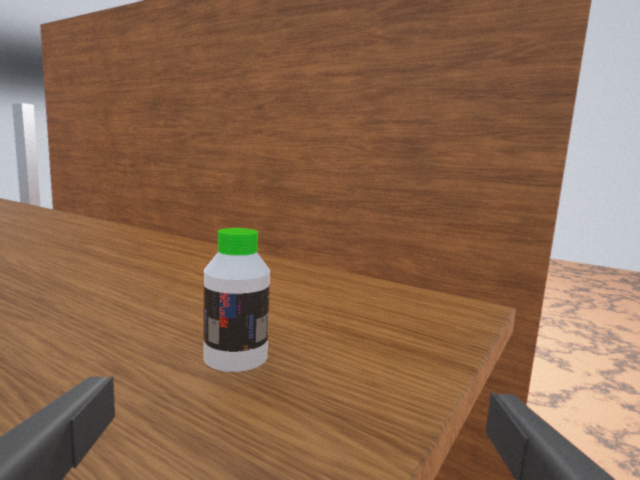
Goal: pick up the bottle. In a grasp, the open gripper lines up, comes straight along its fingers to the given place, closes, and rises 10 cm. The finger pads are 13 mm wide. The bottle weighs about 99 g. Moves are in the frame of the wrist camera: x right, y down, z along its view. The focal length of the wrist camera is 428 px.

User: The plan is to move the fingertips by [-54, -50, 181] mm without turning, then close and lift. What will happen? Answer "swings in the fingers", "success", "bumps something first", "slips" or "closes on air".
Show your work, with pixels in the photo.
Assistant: Open fingertips: [160, 231] and [312, 239]
Their height above the table: 93 mm
Way in: clear.
The fingers overlap it by 12 mm from their tips.
Width at the pads: 27 mm
Once gripped, the pads press on it about 5° from head-on.
Weight: about 99 g
Center of mass: [236, 304]
The pads can hold that.
Answer: success

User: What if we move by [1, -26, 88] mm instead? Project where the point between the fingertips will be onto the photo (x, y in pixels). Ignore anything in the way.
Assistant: [311, 282]

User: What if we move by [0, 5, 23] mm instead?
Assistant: [305, 393]

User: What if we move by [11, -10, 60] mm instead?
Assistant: [333, 327]
